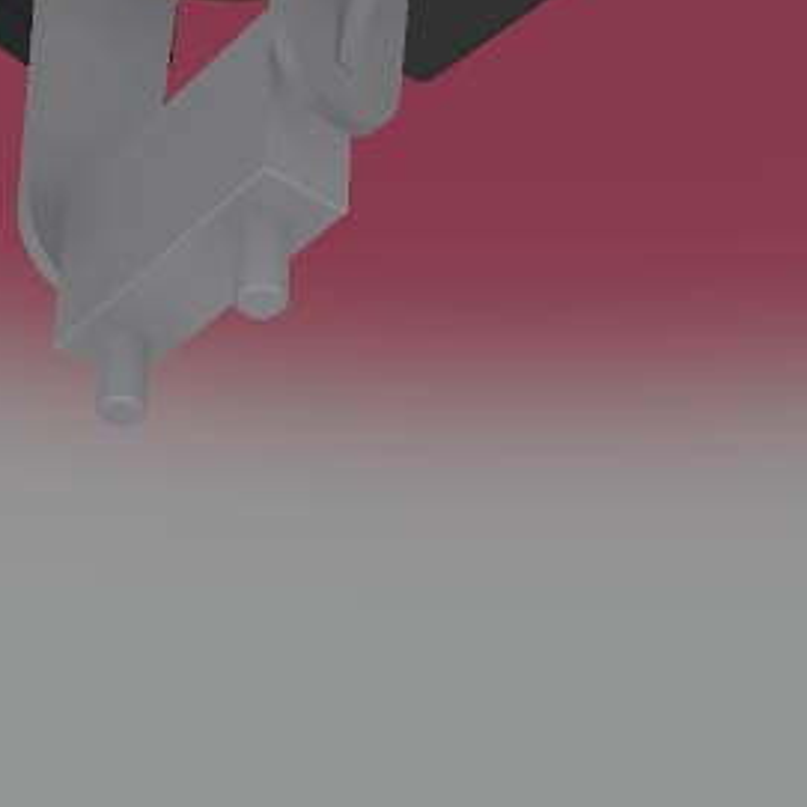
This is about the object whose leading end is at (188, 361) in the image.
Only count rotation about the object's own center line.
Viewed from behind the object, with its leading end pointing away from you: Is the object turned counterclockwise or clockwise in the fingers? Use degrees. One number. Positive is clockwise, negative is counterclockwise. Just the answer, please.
6
